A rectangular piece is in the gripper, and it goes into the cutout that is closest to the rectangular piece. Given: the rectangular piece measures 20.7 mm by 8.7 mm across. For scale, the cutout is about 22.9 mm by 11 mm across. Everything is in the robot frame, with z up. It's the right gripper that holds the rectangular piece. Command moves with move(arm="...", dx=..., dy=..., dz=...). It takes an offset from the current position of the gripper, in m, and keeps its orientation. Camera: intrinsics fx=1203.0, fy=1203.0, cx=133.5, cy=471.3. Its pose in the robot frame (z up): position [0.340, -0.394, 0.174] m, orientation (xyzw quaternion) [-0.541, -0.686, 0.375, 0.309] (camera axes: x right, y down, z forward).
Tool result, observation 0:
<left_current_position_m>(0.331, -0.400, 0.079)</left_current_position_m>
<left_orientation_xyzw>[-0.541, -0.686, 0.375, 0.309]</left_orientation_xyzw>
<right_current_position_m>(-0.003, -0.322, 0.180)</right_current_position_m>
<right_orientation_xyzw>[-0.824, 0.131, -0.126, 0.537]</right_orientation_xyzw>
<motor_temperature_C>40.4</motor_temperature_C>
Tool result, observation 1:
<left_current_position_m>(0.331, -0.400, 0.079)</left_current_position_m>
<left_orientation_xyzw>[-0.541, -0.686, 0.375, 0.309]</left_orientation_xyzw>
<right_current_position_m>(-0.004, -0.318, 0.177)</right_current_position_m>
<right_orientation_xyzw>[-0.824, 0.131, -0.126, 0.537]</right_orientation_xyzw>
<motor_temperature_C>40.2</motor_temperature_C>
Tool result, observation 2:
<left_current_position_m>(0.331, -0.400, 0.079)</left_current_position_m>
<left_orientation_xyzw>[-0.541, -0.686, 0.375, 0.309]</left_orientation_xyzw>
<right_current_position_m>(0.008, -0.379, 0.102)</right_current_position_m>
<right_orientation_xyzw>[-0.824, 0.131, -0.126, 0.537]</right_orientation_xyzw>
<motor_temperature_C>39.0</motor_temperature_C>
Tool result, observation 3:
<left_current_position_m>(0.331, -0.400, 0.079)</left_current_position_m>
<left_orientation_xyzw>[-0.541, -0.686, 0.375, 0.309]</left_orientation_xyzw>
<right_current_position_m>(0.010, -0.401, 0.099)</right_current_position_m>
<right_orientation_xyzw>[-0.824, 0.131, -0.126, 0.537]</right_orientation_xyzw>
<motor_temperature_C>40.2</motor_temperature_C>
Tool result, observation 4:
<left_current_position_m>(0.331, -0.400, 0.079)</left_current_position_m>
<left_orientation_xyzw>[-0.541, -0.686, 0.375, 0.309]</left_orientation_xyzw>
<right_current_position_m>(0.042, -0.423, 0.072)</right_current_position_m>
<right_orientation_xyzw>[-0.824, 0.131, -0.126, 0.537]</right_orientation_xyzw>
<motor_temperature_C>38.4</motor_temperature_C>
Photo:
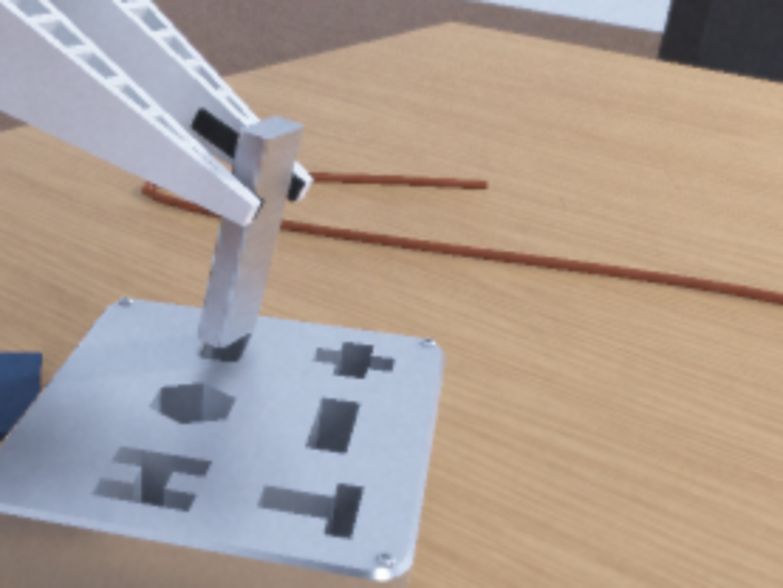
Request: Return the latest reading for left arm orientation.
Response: [-0.541, -0.686, 0.375, 0.309]

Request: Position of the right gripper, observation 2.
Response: (0.008, -0.379, 0.102)
